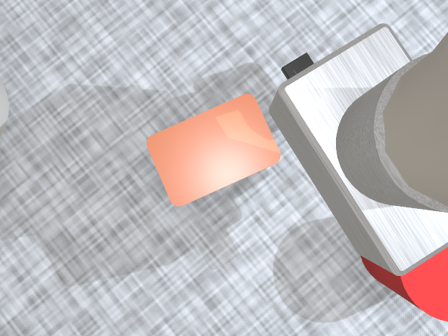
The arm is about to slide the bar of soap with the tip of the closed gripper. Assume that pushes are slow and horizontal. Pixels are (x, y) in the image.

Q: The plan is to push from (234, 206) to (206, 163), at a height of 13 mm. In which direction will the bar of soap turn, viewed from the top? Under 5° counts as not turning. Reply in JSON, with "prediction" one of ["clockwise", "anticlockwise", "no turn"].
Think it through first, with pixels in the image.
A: In the image, it goes mostly up.
The center of mass is at (214, 150).
The push's line passes left of the center of mass.
Pushing up, left of the center of mass, turns it clockwise.
Answer: {"prediction": "clockwise"}
